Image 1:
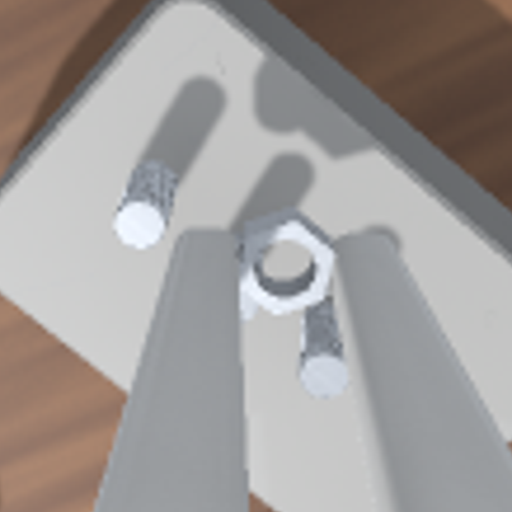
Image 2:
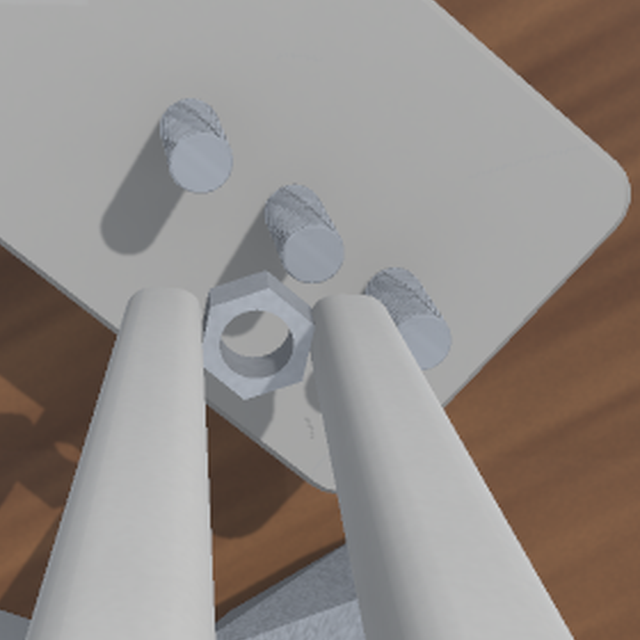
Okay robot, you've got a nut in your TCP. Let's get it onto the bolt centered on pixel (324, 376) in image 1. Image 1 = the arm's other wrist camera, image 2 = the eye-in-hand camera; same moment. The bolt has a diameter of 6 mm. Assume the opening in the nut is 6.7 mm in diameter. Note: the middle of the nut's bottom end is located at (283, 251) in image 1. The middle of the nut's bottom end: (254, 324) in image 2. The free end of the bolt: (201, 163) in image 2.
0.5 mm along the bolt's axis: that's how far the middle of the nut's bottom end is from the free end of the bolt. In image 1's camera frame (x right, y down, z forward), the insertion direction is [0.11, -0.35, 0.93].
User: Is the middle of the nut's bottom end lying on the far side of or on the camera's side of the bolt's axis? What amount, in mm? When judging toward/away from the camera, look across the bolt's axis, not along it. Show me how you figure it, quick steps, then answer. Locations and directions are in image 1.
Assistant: Image 1: leading end at (283, 251), bolt at (324, 376)
Image 2: leading end at (254, 324), bolt at (201, 163)
Let g be the gap along the axis, d the offset away from image 1's camera, and s the offset to the right in image 1
s ≈ -4.9 mm
In image 1 it looks -13.6 mm out along the axis: 0.46 g + 0.89 d + 0.03 s = -13.6
In image 2 it looks 15.8 mm out along the axis: 0.27 g - 0.92 d - 0.29 s = 15.8
Solving: g = 0.6 mm, d = -15.4 mm
Answer: Camera's side, 15.4 mm

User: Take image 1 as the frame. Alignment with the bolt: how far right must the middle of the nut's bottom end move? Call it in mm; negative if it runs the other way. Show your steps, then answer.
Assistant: Leading end at (283, 251), bolt at (324, 376)
Gap along the axis ≈ 0.5 mm
Pushed straight on, it lands at (283, 250)
Its miss has a component of 43.9 px left
Scale that way ≈ 8.95 px/mm
Offset = 43.9 / 8.95 = 4.9 mm
Answer: 4.9

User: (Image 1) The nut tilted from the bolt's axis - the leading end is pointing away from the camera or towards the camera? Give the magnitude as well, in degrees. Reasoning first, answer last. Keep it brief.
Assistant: Leading end at (283, 251)
10 mm back along its center line: (287, 286)
If it were straight, that would be at (281, 288)
The difference has a component of 1.7 px towards the camera
At about 8.84 px/mm, that's 1.7 / 8.84 = 0.2 mm
Its tail end leans asin(0.2 / 10) = 1° that way, so its leading end points away from the camera
Answer: Away, 1°

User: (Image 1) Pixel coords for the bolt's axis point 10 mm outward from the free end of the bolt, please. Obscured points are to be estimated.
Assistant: (325, 419)

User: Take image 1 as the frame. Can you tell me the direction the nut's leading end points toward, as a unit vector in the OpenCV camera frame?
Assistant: [0.04, -0.34, 0.94]

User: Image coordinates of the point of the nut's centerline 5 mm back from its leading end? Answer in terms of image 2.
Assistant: (256, 344)

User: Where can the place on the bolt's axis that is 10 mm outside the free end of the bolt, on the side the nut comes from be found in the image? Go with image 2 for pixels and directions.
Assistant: (211, 193)

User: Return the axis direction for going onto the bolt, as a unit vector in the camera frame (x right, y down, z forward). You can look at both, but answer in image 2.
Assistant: [-0.03, -0.32, 0.95]

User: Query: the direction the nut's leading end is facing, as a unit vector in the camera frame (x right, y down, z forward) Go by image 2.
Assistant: [0.04, -0.34, 0.94]

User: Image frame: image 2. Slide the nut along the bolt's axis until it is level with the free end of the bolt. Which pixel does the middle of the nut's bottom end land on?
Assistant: (253, 322)

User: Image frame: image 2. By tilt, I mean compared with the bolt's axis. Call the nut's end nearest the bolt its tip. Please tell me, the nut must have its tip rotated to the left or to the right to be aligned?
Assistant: To the left.

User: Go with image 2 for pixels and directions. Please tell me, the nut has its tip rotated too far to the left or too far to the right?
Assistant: Too far to the right.

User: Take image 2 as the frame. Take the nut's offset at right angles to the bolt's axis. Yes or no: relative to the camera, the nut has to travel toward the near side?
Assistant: Yes

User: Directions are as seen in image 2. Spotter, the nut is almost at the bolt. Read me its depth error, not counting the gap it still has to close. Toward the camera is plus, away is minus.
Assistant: -16.2 mm
